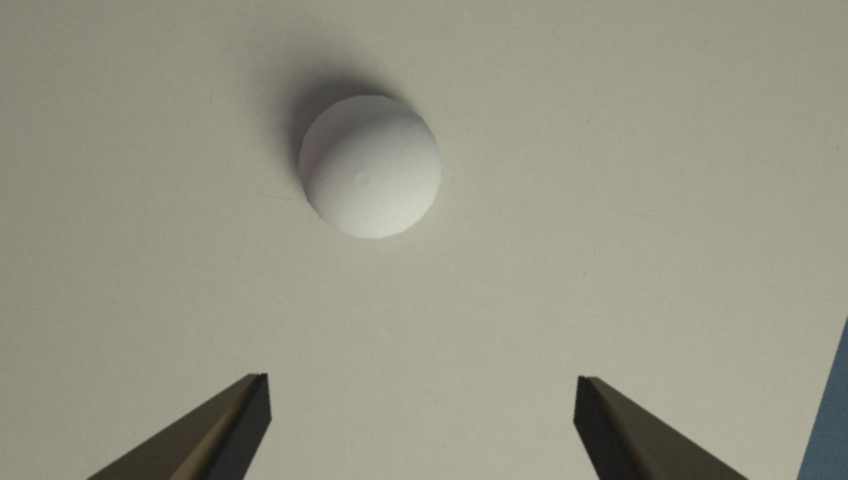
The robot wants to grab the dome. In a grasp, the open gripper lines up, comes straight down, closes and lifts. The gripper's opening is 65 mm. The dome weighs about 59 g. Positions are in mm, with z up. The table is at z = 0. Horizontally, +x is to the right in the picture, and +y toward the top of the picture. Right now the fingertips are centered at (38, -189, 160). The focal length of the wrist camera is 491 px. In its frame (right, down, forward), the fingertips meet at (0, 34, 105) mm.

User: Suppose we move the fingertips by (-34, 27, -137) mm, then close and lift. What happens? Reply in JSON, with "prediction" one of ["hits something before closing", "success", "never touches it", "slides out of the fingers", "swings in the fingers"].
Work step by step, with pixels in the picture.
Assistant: Open fingertips: (282, 174) and (421, 176)
Their height above the table: 23 mm
Way in: a finger hits the dome at (422, 167).
Answer: {"prediction": "hits something before closing"}

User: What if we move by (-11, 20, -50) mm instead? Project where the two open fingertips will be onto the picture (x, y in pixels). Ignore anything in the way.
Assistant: (280, 240) and (496, 242)

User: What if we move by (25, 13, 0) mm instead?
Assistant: (386, 341) and (701, 343)

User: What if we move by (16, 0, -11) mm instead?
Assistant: (351, 369) and (629, 371)

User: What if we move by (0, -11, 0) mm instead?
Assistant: (274, 438) and (570, 441)

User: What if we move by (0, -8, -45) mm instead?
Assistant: (317, 334) and (529, 335)
